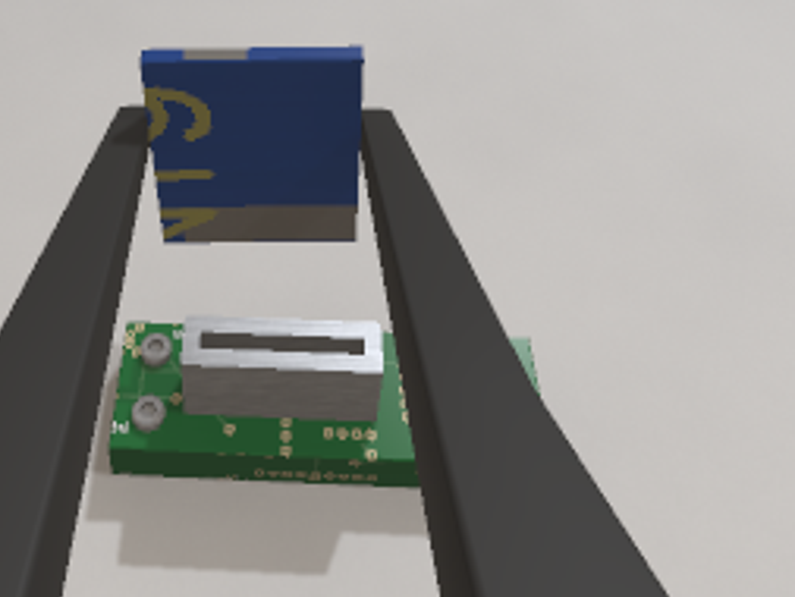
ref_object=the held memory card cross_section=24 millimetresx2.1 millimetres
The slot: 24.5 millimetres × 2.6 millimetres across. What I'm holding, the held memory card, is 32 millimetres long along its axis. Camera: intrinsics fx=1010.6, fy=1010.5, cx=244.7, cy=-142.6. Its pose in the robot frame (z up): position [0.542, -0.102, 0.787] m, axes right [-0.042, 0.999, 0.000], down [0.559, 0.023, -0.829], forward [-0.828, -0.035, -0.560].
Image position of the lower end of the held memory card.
(259, 235)

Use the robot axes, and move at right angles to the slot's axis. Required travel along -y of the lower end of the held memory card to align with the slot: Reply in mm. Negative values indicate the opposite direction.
-3.4

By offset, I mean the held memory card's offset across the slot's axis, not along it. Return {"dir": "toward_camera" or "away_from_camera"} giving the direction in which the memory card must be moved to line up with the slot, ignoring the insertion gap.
{"dir": "away_from_camera"}

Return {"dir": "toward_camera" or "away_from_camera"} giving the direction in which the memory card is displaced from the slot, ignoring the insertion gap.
{"dir": "toward_camera"}

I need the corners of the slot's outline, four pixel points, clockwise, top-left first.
(200, 331), (364, 338), (365, 354), (199, 348)

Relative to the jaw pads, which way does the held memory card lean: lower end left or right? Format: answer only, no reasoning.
Right

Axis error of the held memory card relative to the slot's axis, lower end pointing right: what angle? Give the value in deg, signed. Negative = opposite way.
2

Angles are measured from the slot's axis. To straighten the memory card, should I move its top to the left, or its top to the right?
Top to the right

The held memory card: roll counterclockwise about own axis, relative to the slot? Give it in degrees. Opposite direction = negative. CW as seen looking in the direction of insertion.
2

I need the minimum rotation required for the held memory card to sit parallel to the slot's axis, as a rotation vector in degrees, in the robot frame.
[-2, 0, 0]

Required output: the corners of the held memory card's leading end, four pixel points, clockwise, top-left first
(165, 229), (354, 227), (356, 242), (163, 244)

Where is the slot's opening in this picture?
(282, 343)

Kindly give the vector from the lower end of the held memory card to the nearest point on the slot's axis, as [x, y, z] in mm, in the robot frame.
[-5.5, 3.4, 0.0]

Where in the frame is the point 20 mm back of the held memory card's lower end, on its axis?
(254, 128)

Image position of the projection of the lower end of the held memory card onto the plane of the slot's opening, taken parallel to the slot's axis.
(258, 379)

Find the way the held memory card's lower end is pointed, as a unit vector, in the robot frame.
[-0.01, 0.04, -1.00]
